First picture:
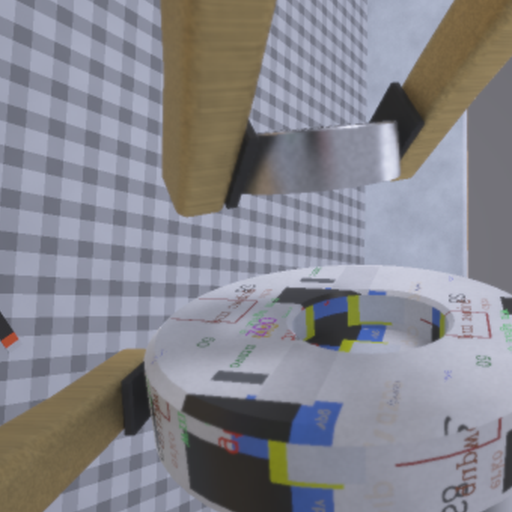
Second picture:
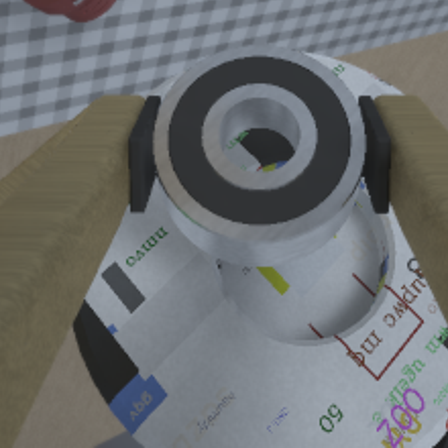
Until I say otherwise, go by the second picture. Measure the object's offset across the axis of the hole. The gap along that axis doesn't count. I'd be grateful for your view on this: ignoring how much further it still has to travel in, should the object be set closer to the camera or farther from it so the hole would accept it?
closer
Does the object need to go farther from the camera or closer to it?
Closer to the camera, by 1.3 mm.
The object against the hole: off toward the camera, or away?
away
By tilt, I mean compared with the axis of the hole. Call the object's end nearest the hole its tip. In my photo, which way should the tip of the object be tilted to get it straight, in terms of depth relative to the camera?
Away from the camera
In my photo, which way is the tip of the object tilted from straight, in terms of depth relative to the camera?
Toward the camera
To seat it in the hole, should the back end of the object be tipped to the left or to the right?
right
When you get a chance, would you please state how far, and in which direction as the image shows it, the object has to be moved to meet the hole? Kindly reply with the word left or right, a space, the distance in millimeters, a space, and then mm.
right 10.9 mm
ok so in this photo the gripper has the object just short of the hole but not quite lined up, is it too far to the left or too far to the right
too far to the left
